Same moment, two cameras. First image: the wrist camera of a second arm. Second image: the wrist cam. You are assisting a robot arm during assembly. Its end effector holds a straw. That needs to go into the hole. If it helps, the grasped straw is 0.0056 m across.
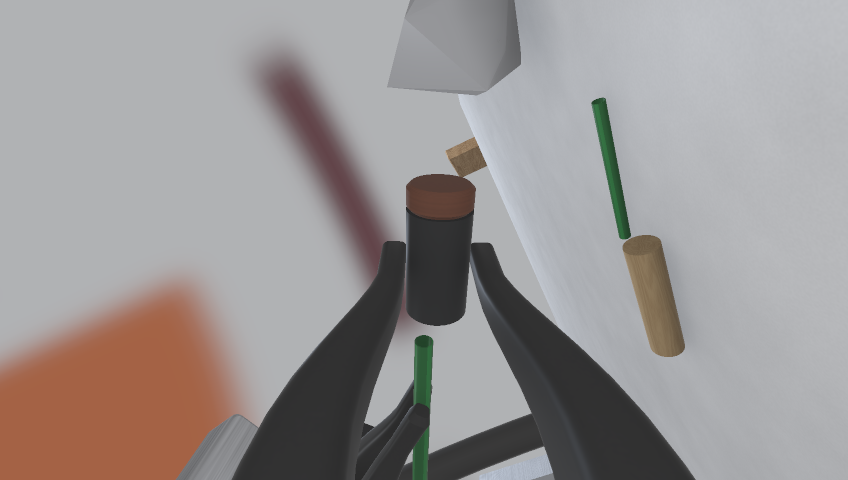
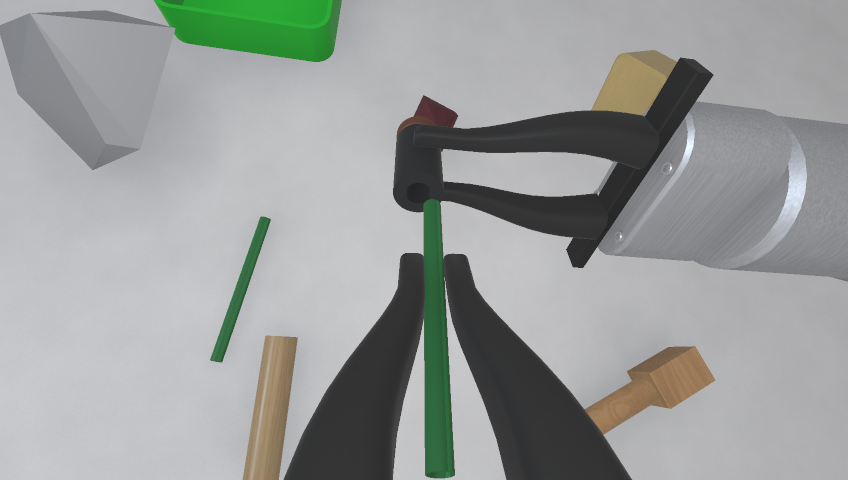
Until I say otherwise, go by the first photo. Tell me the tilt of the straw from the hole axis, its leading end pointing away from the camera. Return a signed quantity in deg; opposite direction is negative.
-1
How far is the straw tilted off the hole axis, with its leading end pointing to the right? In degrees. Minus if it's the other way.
0
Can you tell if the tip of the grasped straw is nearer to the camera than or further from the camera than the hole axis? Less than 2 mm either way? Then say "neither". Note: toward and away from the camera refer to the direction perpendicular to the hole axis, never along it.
nearer
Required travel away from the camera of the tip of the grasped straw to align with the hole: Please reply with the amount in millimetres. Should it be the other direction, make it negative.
+4.1
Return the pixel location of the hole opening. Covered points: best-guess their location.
[435, 306]
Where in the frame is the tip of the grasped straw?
[423, 341]
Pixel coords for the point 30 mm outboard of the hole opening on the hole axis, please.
[432, 381]
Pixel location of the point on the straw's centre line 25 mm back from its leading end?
[422, 401]
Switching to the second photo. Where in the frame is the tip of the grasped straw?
[432, 205]
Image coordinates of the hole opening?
[418, 193]
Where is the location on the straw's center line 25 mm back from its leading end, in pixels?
[433, 265]
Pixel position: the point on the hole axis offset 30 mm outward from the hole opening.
[419, 259]
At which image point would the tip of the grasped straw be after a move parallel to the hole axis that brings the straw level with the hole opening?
[431, 187]
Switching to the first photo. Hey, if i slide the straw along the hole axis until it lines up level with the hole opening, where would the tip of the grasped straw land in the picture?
[424, 314]
